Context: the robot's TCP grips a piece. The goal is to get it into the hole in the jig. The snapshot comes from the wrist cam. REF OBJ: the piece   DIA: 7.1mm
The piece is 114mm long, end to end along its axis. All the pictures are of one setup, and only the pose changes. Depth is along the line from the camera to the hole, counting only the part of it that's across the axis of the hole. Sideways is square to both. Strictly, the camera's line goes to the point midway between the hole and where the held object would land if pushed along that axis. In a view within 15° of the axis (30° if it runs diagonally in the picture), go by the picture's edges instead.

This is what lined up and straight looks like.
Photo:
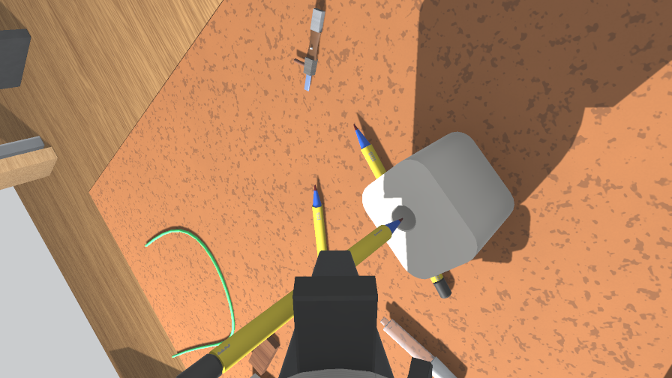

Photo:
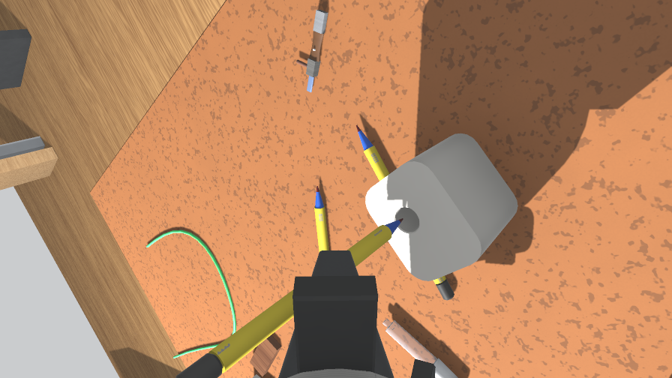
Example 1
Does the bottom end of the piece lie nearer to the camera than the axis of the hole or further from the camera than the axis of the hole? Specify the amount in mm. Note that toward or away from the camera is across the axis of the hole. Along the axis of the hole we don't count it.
0.6 mm further
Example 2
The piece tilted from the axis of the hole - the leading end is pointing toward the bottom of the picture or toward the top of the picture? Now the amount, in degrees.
0°
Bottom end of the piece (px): [402, 218]
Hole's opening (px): [406, 220]

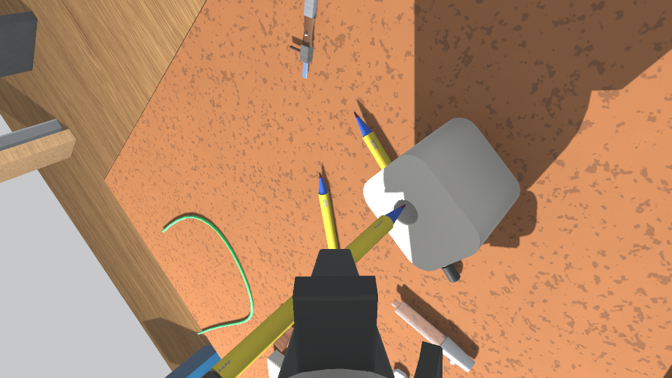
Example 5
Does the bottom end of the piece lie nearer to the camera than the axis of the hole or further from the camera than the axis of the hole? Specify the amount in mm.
3.4 mm nearer
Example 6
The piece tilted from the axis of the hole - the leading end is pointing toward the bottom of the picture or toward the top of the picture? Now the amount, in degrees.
1° up
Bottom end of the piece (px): [405, 204]
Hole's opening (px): [404, 212]

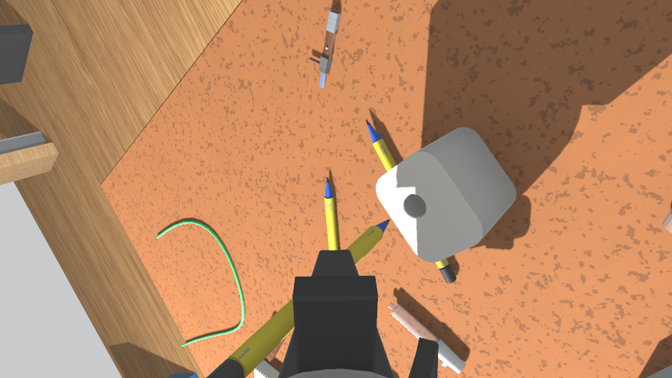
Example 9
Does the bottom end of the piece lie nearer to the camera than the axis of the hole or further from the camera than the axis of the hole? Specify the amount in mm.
1.6 mm further
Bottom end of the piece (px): [389, 219]
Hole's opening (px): [414, 206]

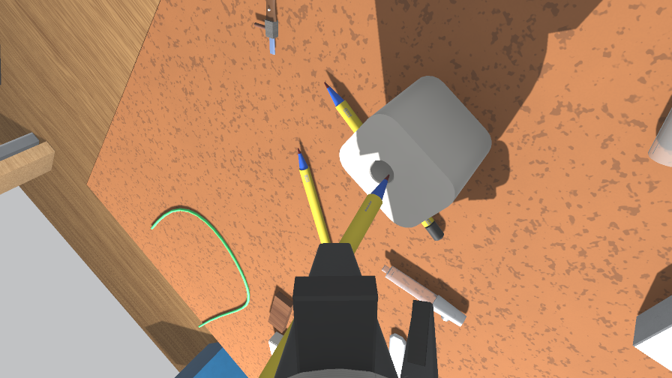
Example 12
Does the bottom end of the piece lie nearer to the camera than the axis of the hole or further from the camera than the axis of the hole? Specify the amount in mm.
8.5 mm nearer
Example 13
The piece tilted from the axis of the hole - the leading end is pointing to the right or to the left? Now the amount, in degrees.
11° left
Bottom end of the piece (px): [389, 174]
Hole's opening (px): [381, 172]

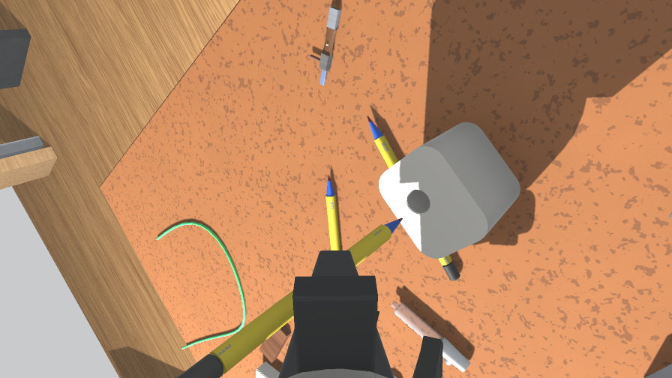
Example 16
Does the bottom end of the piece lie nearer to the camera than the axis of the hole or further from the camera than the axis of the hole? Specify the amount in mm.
1.2 mm nearer
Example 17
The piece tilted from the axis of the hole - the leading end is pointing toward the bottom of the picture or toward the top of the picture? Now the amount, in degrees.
0°
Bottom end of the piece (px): [402, 218]
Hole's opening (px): [417, 201]

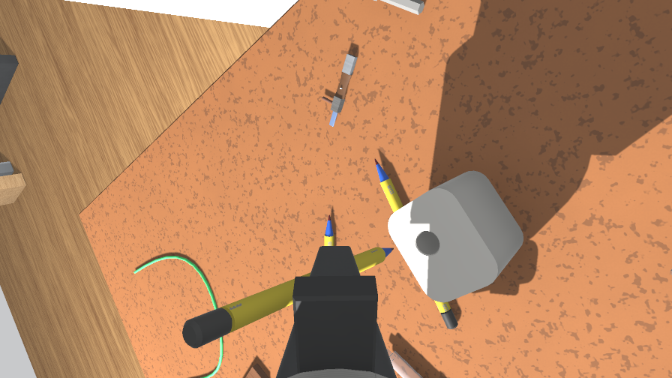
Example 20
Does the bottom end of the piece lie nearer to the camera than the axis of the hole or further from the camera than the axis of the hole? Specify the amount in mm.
5.7 mm further
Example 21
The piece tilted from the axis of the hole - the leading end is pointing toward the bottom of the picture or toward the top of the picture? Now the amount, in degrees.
4° down
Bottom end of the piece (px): [393, 248]
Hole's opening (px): [427, 243]
